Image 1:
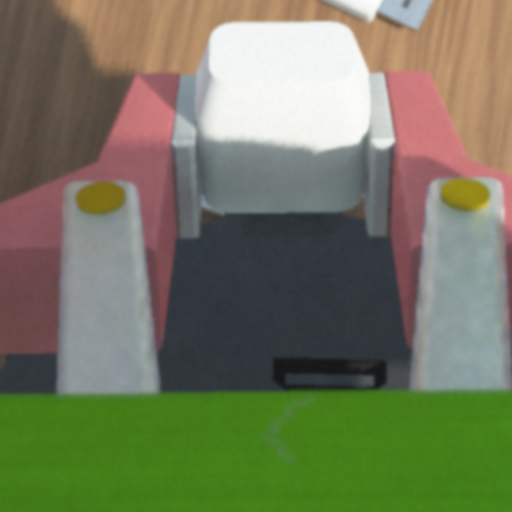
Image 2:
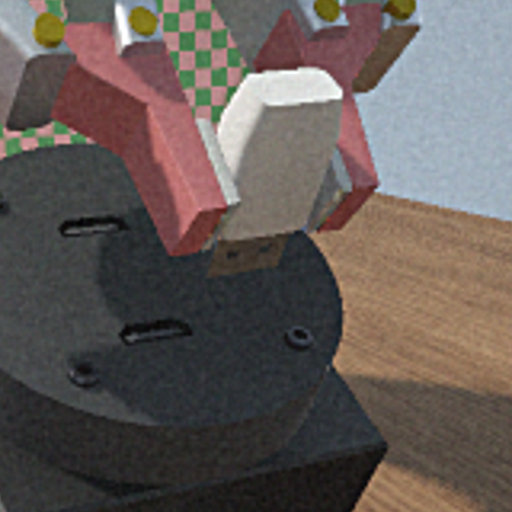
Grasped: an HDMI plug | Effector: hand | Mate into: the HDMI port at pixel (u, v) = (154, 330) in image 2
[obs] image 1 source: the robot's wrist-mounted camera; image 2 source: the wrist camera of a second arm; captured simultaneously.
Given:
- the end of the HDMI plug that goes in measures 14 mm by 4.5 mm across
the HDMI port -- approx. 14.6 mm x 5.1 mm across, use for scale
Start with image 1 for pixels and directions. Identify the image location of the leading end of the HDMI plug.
[283, 222]

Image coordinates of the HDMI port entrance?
[329, 376]

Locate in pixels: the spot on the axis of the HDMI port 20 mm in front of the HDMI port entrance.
[334, 297]

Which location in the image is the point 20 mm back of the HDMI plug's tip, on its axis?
[282, 119]

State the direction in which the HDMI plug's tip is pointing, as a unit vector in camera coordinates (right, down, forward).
[0.00, 0.66, 0.75]

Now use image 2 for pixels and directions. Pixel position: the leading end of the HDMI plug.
[235, 264]

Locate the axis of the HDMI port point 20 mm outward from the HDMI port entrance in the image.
[179, 239]

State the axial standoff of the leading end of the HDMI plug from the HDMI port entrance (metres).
0.0213

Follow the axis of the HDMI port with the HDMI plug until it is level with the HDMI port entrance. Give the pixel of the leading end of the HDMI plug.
[204, 360]

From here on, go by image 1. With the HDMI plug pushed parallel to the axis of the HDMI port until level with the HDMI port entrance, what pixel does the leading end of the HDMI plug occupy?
[284, 311]

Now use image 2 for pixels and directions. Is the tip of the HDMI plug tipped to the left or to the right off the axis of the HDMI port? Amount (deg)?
0.0 degrees

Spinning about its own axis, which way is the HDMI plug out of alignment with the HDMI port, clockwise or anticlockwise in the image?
It's out anticlockwise.

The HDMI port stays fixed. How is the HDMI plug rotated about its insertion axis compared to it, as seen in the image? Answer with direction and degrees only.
counterclockwise 2.0 degrees

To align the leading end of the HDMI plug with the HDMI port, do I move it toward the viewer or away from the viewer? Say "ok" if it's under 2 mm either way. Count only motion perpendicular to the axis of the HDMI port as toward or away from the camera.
away

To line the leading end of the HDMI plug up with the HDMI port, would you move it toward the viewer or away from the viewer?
away
